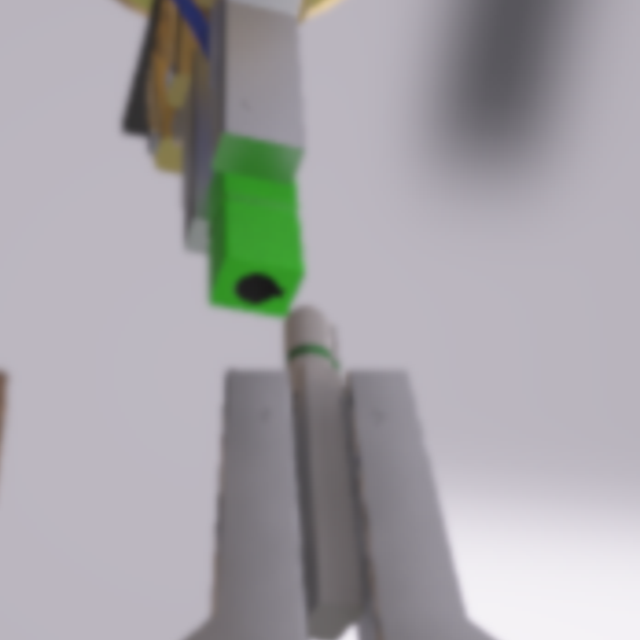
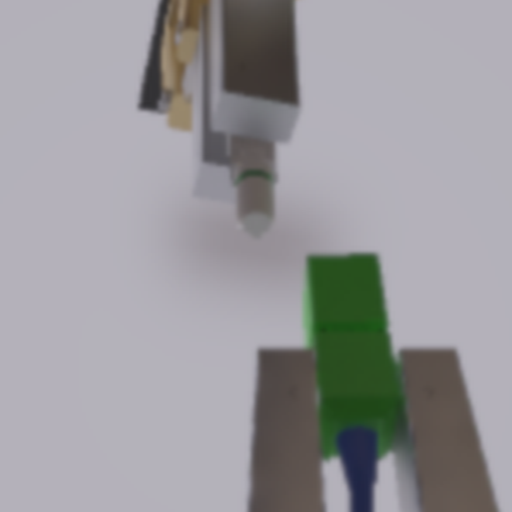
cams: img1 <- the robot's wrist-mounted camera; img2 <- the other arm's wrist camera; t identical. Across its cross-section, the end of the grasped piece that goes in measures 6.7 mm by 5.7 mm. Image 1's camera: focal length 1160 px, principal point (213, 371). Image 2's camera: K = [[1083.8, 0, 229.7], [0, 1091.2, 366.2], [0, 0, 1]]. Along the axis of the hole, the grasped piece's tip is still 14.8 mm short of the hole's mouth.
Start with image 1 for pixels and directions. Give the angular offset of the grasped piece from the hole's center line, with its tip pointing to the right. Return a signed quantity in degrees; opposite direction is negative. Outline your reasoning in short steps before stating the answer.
Tip at (305, 317)
30 mm back along its center line: (320, 519)
If it were straight, that would be at (323, 520)
The difference has a component of 2.6 px to the left
At about 9.38 px/mm, that's 2.6 / 9.38 = 0.3 mm
Its rear end leans asin(0.3 / 30) = 1° that way, so its tip points to the right
Answer: 1

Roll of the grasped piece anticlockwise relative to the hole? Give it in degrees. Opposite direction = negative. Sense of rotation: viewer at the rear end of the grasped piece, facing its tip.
-4

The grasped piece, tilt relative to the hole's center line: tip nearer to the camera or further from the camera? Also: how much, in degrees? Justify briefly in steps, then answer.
Tip at (305, 317)
30 mm back along its center line: (320, 519)
If it were straight, that would be at (323, 520)
The difference has a component of 0.6 px nearer to the camera
At about 5.21 px/mm, that's 0.6 / 5.21 = 0.1 mm
Its rear end leans asin(0.1 / 30) = 0° that way
Answer: 0°

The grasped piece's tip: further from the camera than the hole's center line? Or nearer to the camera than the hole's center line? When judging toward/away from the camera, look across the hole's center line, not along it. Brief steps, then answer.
Image 1: tip at (305, 317), hole at (256, 288)
Image 2: tip at (256, 223), hole at (339, 284)
Let g be the gap along the axis, d the offset away from image 1's camera, and s the offset to the right in image 1
s ≈ 6.1 mm
In image 1 it looks 3.9 mm out along the axis: 0.71 g + 0.71 d - 0.02 s = 3.9
In image 2 it looks 10.1 mm out along the axis: 0.72 g - 0.34 d - 0.61 s = 10.1
Solving: g = 14.9 mm, d = -9.2 mm
Answer: Nearer

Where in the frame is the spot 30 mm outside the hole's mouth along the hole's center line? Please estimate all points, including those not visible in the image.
(265, 463)

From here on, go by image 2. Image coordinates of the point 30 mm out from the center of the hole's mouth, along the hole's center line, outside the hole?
(323, 142)

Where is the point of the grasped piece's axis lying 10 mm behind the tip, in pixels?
(254, 177)

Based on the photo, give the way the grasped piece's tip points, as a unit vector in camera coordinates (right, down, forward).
[0.02, 0.77, -0.64]

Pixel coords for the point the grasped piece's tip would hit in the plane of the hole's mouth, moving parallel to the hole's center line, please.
(259, 298)

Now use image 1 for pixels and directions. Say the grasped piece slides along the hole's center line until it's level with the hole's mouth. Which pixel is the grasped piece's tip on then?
(297, 236)
